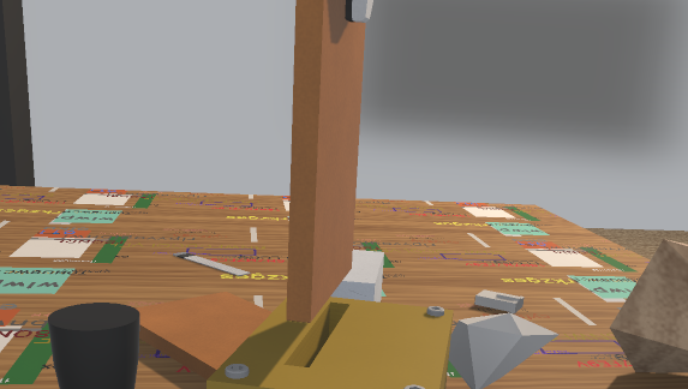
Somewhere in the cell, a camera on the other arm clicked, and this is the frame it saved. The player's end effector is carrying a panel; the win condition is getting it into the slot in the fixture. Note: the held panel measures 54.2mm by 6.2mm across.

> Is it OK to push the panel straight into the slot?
Yes. It's lined up and straight, so push it straight in.

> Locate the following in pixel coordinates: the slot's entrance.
(321, 330)

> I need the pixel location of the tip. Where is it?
(322, 291)

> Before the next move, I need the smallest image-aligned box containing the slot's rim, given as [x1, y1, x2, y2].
[283, 302, 350, 367]

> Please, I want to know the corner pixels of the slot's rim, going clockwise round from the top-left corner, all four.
(330, 302), (350, 304), (309, 367), (283, 364)

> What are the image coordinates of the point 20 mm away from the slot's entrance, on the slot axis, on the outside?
(324, 263)

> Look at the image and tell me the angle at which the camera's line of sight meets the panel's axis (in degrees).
72.8°

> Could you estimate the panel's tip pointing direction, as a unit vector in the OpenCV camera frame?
[-0.07, 0.96, 0.29]

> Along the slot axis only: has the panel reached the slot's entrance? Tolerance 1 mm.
No

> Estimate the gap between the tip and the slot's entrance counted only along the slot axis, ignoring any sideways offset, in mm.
11.8 mm

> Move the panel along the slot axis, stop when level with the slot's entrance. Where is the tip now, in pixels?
(321, 330)

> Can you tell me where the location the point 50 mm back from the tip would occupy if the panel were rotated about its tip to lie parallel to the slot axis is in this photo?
(331, 111)
